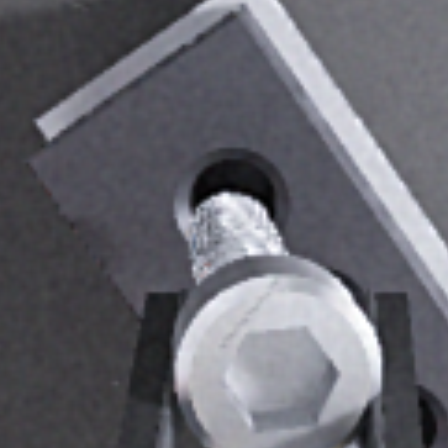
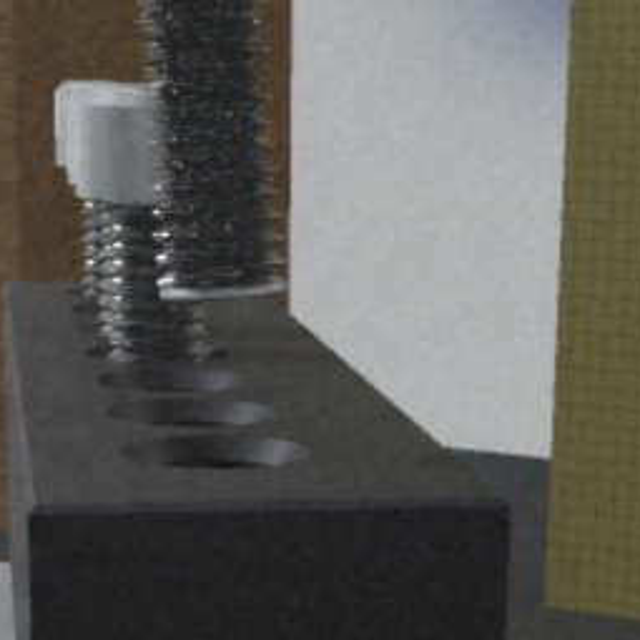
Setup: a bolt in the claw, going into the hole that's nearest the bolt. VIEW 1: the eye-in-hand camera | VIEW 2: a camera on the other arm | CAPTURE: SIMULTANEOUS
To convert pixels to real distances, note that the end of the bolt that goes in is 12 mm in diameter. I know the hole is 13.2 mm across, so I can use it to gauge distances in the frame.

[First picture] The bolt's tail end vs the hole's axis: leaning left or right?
right
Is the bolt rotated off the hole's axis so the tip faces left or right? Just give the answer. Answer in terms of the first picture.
left
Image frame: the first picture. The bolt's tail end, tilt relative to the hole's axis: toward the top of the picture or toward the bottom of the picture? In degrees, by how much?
up, 1°
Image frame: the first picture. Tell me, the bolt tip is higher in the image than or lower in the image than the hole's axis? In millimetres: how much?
lower, 1.8 mm
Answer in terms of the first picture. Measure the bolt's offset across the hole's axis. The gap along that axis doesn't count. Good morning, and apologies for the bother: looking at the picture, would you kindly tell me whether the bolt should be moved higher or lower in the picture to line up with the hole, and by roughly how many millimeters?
Higher, by 1.8 mm
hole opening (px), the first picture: (232, 204)
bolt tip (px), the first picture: (229, 234)
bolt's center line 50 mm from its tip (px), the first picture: (259, 320)
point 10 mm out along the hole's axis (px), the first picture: (230, 216)
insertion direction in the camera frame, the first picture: [-0.03, -0.14, 0.99]
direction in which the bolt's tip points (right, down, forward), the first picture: [-0.12, -0.13, 0.98]
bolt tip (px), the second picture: (224, 295)
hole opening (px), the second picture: (214, 451)
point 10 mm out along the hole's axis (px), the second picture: (214, 340)
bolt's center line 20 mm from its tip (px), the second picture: (205, 64)
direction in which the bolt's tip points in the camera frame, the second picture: [0.07, 0.97, 0.25]
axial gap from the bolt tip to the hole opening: 13.8 mm
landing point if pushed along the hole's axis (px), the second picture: (224, 448)
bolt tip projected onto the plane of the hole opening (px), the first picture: (232, 216)
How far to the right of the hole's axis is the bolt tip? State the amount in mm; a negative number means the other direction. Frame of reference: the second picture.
0.9
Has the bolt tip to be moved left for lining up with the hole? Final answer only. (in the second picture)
yes
